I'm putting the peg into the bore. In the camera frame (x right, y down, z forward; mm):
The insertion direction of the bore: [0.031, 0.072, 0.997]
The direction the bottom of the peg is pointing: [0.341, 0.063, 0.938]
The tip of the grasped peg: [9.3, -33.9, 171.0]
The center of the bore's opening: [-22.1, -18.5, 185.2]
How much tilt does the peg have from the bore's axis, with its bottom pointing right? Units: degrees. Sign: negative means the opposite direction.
+18
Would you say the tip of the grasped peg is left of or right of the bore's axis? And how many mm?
32 mm right
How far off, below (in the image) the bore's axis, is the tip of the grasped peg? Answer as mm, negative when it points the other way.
-14
